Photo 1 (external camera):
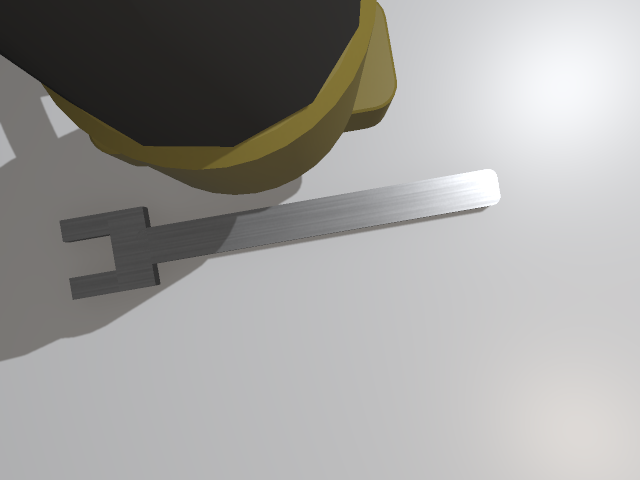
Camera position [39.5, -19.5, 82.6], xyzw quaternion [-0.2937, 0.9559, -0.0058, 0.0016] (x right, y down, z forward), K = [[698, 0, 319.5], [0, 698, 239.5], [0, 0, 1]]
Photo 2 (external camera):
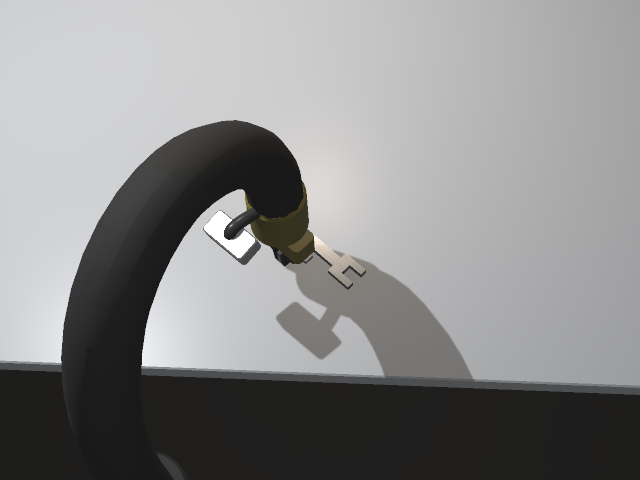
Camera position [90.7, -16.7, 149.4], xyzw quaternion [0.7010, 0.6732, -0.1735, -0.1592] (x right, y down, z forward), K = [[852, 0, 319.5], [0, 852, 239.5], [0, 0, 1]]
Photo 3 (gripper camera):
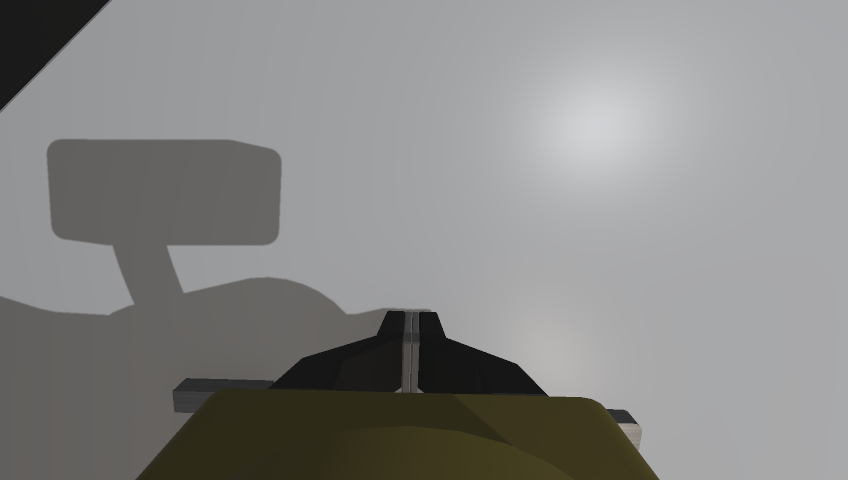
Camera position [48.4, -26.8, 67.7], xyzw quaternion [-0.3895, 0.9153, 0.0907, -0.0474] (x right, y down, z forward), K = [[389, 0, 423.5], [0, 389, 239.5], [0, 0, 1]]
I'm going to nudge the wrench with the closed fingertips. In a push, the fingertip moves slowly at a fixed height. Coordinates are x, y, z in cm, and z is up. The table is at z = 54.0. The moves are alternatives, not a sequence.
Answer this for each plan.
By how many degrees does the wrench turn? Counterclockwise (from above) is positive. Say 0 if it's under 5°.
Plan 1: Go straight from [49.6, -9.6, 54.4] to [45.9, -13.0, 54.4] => 0
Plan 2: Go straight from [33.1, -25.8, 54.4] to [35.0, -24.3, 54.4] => 0
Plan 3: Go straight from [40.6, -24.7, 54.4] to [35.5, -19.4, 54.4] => -33
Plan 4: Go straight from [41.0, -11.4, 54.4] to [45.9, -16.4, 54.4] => -19
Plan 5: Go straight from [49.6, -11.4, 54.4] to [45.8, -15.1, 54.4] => 0
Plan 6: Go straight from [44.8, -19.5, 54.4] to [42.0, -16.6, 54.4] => 19
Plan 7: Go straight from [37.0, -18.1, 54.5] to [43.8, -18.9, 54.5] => 0
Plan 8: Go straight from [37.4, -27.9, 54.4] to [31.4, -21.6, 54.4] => -29
